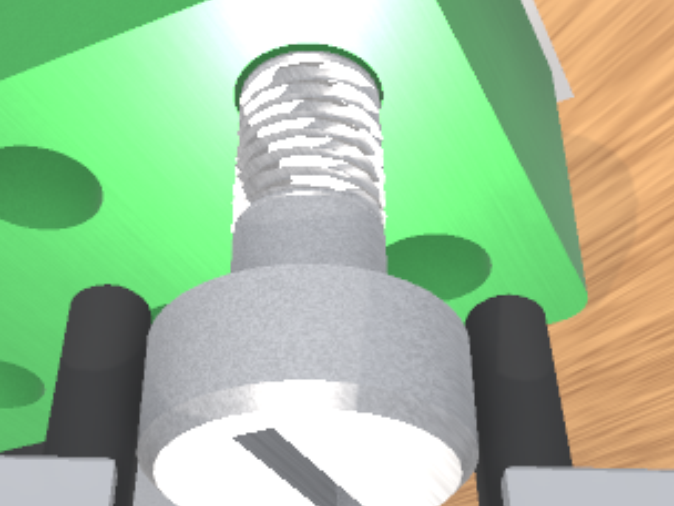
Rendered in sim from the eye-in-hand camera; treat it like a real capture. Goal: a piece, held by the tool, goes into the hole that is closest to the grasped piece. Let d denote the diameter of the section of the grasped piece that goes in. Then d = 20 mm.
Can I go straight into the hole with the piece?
Yes. It's lined up and straight, so push it straight in.
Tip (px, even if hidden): (309, 97)
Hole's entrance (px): (308, 97)
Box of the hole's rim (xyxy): [234, 43, 383, 146]
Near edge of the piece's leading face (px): (310, 50)
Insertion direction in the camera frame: [0.01, -0.83, 0.56]
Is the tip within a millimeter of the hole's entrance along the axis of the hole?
Yes
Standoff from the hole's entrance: 0.1 mm
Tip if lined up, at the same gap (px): (308, 98)
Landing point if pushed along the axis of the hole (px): (309, 97)
